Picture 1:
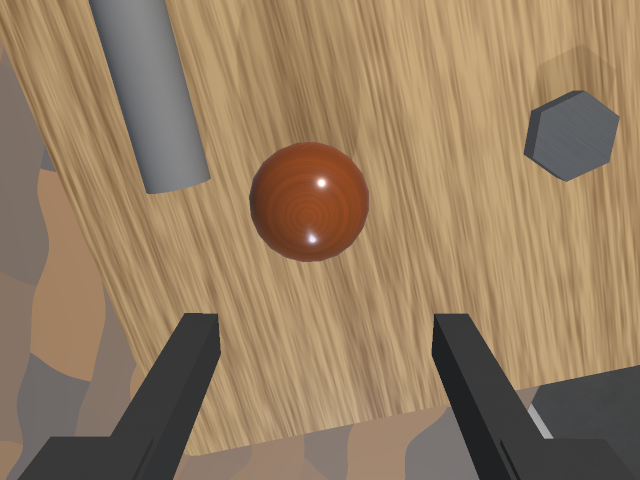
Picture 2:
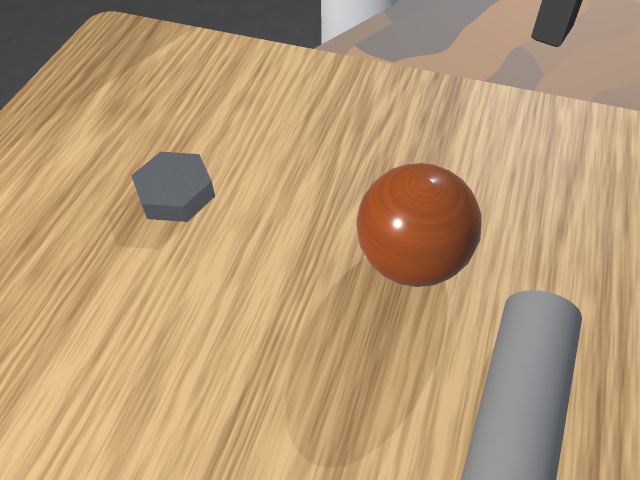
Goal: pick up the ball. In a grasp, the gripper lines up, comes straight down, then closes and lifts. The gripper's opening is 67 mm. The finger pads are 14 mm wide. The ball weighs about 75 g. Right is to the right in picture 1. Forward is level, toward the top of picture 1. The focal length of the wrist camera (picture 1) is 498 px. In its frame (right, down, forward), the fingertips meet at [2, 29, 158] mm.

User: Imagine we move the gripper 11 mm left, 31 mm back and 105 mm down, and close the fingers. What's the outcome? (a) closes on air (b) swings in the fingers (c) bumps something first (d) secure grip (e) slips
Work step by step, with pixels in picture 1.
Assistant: Open fingertips: [242, 288] and [367, 288]
Their height above the table: 37 mm
Way in: clear.
Between the pads: nothing. They close 9 mm to the side of it.
Answer: a
